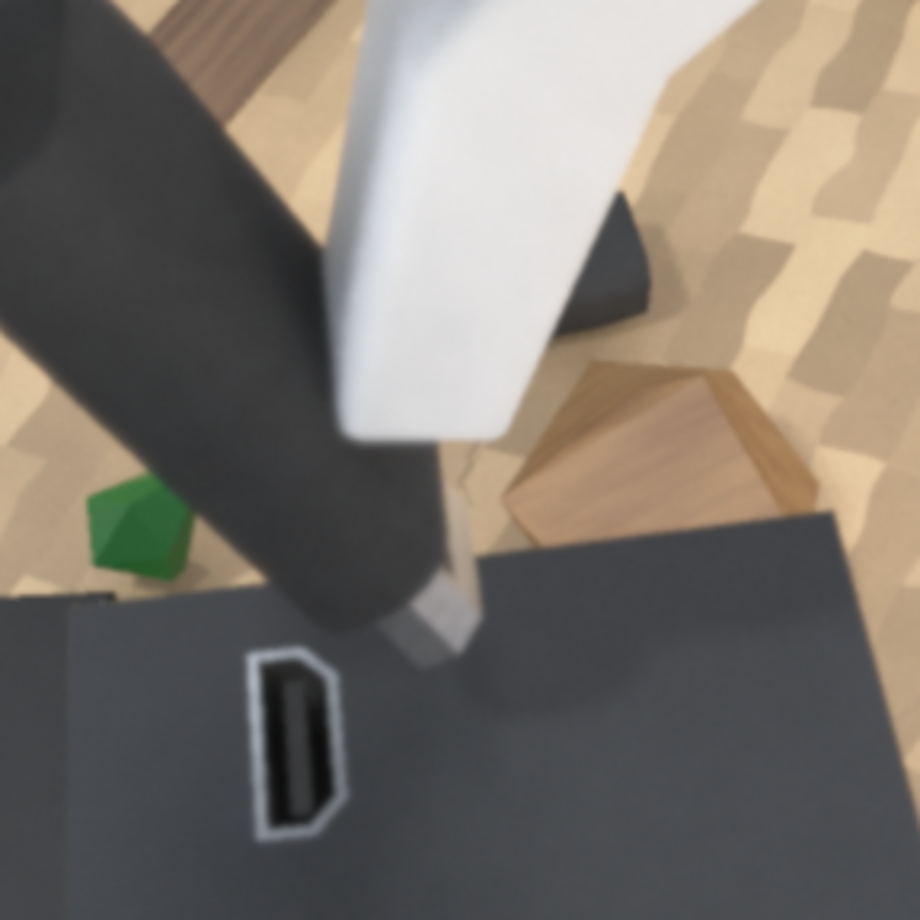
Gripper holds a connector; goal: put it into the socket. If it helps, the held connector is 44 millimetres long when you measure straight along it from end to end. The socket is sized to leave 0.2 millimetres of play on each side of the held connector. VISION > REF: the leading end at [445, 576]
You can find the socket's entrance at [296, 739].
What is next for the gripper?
Swing the connector's top 29° to the right and 3° toward the viewer, pivoting on its leading end. Move the connector 10.9 mm to the left and 6.6 mm toward the viewer. Then guide it straight in.
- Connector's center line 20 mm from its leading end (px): [274, 393]
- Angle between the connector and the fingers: 41°
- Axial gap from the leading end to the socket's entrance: 7.8 mm
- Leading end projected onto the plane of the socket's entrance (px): [446, 646]
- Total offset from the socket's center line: 12.7 mm
